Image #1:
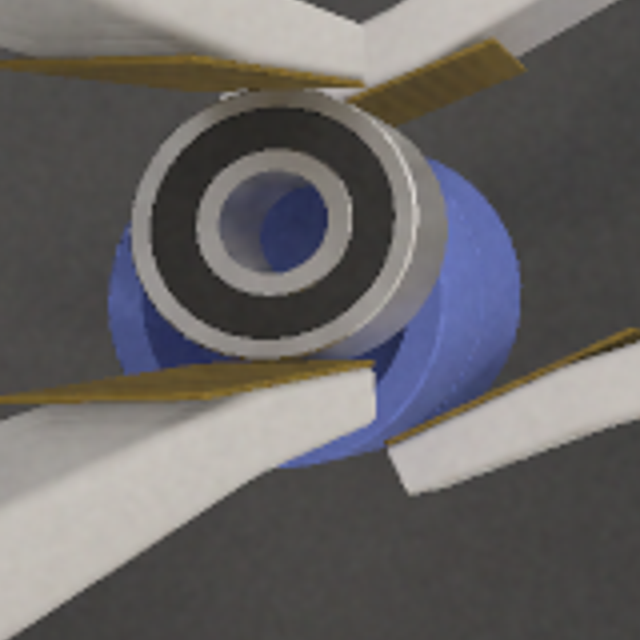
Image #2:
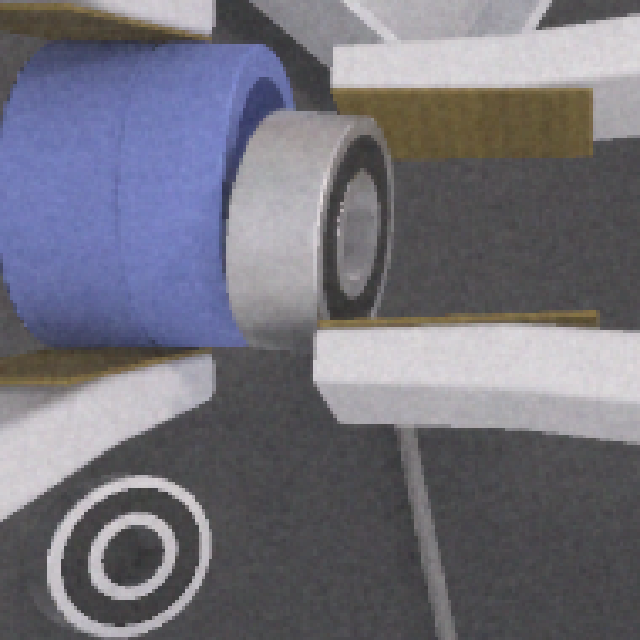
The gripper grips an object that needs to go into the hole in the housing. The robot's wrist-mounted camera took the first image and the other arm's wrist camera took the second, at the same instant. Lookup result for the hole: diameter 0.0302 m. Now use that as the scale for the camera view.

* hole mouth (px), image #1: (275, 299)
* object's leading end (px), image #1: (312, 234)
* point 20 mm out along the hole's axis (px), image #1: (173, 303)
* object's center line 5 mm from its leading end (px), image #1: (293, 228)
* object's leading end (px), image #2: (276, 228)
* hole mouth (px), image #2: (266, 195)
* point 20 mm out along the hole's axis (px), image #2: (430, 196)
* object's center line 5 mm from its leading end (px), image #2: (318, 232)
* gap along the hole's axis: 3.2 mm
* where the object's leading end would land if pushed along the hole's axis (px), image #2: (248, 228)
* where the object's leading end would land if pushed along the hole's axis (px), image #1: (326, 235)

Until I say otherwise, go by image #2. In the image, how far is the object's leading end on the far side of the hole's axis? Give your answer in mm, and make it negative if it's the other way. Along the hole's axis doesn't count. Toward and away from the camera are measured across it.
-8.2

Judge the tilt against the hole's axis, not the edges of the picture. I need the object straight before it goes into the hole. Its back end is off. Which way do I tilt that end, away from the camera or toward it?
Away from the camera.

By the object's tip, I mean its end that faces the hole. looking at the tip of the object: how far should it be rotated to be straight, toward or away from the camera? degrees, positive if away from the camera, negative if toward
-7°

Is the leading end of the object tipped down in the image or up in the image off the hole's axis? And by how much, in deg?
up, 4°

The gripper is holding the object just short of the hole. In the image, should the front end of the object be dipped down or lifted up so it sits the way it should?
down

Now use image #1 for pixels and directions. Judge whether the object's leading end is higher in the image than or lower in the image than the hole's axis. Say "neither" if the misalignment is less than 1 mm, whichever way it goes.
higher

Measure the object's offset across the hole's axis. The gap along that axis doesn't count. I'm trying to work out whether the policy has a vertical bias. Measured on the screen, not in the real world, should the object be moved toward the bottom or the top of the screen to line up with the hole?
Bottom
